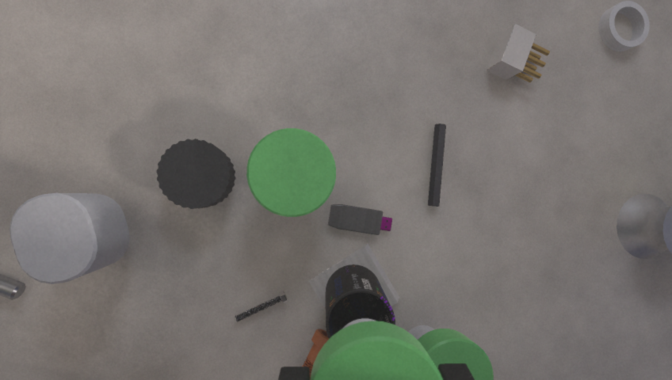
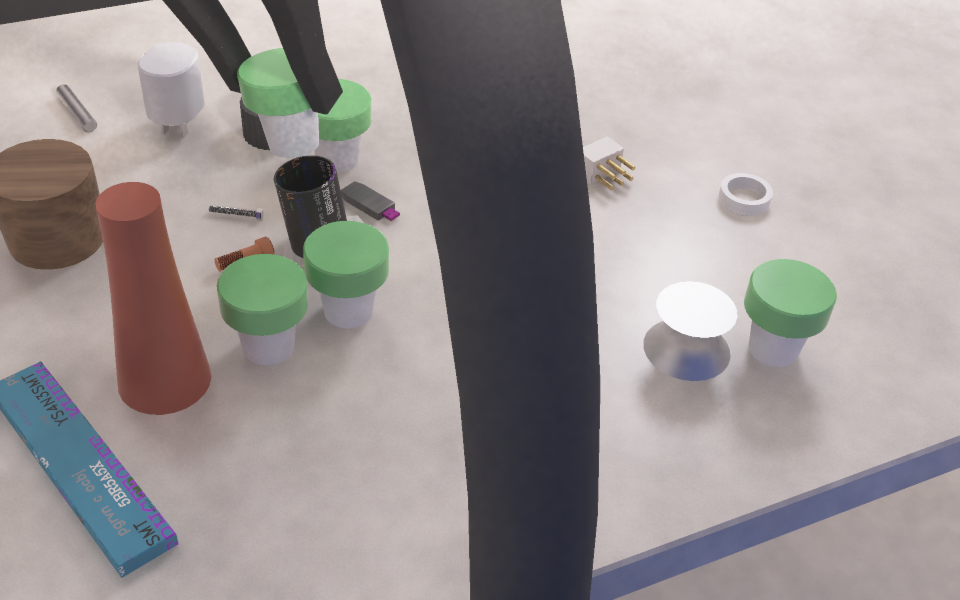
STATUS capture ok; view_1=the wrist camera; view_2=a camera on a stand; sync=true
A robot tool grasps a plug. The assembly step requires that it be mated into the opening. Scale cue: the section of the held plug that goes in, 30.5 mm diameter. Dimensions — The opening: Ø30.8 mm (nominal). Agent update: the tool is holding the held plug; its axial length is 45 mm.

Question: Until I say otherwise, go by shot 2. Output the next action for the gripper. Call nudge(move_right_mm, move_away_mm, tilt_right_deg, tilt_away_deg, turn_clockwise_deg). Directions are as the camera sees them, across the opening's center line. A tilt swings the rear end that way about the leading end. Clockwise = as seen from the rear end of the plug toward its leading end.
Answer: nudge(1.7, 1.4, -3, -4, 0)
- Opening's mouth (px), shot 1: (360, 324)
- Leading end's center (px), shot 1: (364, 349)
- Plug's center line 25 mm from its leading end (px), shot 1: (371, 377)
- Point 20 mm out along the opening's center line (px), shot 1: (365, 343)
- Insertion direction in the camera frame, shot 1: [-0.03, -0.05, 1.00]
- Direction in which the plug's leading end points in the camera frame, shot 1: [-0.02, 0.03, 1.00]
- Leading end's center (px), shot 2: (294, 144)
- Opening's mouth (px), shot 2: (304, 173)
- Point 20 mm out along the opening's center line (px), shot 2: (297, 142)
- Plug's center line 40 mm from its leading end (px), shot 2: (281, 75)
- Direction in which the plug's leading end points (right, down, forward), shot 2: [0.06, 0.78, 0.63]
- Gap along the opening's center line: 20.2 mm
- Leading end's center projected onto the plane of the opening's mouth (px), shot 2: (301, 175)
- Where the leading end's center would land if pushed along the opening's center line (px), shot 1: (360, 328)
